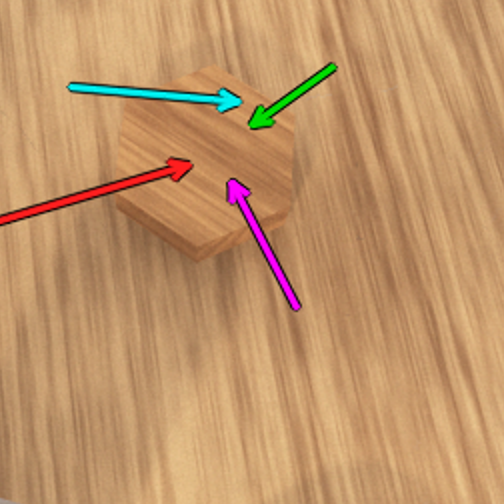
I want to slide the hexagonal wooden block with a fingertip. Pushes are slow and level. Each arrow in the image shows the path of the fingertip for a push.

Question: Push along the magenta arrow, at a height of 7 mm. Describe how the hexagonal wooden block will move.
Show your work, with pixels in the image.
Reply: The push goes from (296, 307) to (232, 182).
In the image, it goes mostly up.
The center of mass is at (205, 162).
The push's line passes right of the center of mass.
Pushing up, right of the center of mass, turns it counterclockwise.
Answer: It slides, and turns counterclockwise by about 20° (seen from above).
